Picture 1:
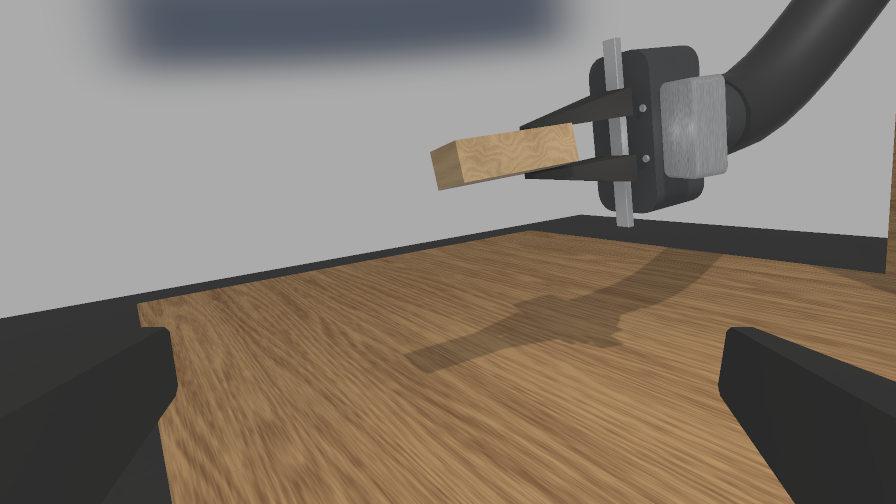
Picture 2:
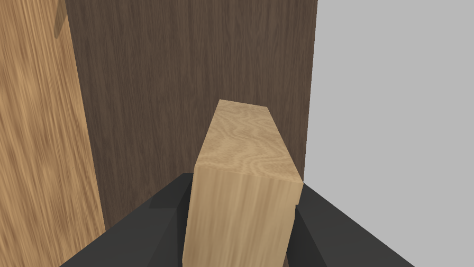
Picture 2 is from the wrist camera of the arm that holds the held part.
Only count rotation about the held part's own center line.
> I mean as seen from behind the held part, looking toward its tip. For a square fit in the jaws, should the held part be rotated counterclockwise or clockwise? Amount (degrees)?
Counterclockwise, 9°

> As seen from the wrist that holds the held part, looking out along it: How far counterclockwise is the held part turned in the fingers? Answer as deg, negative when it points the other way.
-9

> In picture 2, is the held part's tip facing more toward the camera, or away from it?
Away

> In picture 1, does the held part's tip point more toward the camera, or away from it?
Toward
